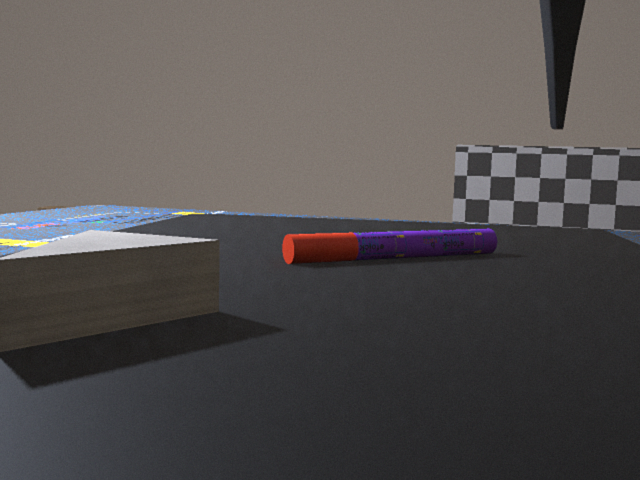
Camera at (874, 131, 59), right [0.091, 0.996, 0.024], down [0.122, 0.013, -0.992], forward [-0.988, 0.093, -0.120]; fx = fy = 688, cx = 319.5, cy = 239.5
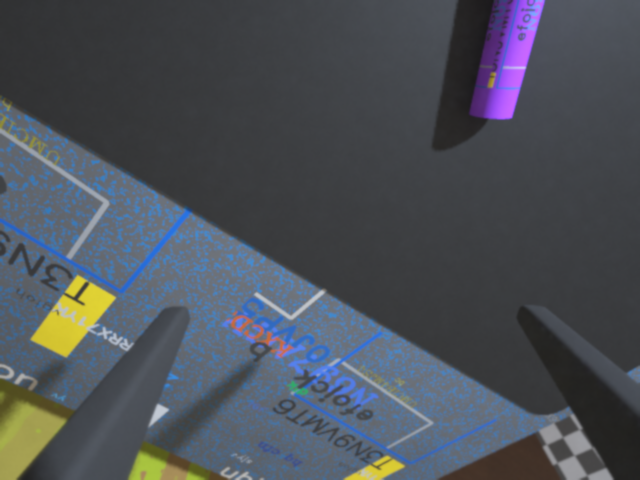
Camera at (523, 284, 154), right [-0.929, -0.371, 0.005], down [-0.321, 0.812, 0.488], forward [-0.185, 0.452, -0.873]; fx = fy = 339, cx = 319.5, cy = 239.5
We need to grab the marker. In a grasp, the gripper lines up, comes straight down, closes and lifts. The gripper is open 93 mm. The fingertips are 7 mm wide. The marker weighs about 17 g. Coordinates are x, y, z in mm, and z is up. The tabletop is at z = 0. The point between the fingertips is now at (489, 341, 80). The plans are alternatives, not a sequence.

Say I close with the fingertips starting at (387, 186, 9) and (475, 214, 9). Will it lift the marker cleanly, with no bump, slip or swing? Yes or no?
No

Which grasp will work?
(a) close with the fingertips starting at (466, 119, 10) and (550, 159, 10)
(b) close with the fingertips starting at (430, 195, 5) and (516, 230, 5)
(b)

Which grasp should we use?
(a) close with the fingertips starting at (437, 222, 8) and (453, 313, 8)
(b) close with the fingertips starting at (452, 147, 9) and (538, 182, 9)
(b)

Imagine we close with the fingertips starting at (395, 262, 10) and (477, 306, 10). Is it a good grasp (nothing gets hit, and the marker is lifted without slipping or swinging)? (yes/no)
no

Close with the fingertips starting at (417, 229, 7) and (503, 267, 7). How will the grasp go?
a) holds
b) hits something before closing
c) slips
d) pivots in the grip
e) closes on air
a

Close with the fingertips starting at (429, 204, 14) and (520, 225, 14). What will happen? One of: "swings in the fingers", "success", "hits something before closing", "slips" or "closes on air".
slips

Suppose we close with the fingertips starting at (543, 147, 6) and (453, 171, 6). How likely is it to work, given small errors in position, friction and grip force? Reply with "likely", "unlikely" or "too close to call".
too close to call

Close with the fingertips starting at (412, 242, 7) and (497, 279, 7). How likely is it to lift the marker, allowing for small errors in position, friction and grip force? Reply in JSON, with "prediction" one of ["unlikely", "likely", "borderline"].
{"prediction": "likely"}

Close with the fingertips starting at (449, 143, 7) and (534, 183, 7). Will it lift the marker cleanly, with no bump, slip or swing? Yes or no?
Yes

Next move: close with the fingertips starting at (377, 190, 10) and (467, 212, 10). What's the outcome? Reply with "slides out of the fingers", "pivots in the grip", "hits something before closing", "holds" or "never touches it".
hits something before closing
